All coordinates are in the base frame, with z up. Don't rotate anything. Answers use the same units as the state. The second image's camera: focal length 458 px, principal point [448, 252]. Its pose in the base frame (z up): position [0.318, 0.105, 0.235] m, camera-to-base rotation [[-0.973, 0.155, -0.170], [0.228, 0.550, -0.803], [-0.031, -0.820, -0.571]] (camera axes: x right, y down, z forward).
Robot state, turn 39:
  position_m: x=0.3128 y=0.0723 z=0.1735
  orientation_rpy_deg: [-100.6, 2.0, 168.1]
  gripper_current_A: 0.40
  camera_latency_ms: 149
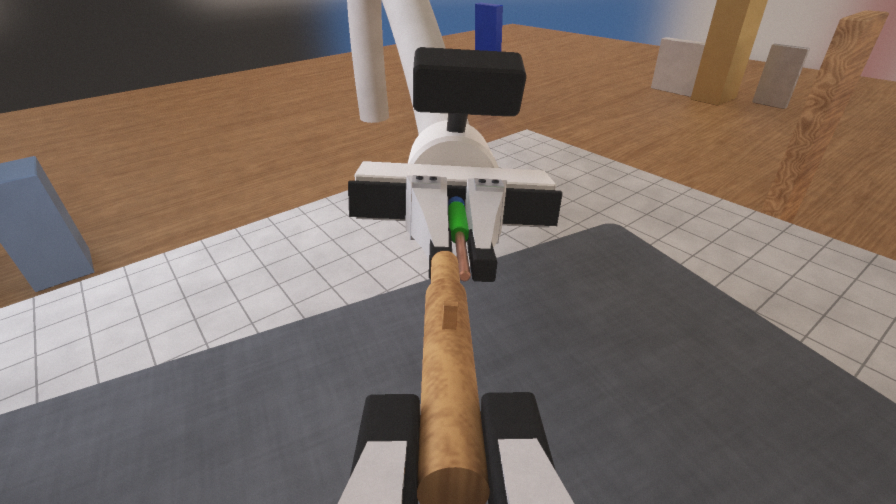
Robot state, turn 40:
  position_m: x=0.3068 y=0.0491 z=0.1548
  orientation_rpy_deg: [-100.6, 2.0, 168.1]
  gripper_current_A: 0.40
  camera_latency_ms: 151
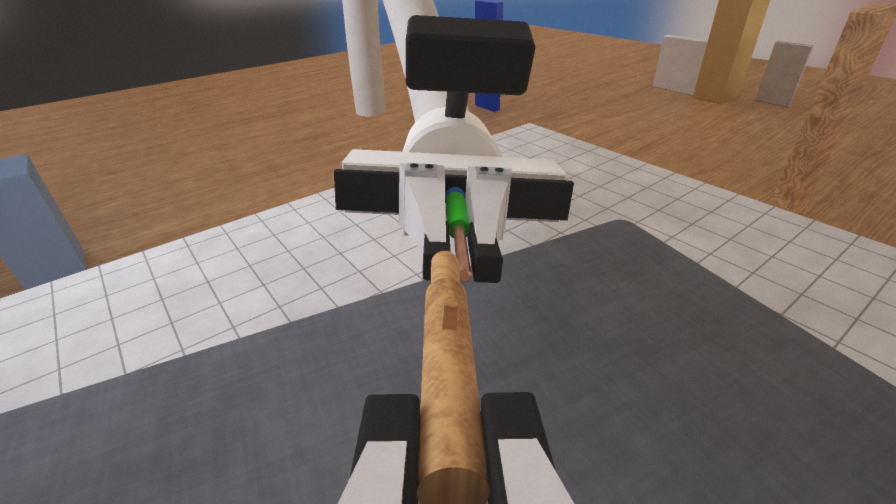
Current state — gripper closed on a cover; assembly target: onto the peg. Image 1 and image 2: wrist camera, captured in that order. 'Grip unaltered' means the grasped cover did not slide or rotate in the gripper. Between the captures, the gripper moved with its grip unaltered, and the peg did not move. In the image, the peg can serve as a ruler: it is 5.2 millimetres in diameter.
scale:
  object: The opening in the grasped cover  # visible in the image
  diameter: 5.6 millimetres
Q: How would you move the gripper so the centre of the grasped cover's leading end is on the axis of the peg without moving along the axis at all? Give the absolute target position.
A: x=0.3003 y=0.0518 z=0.1477
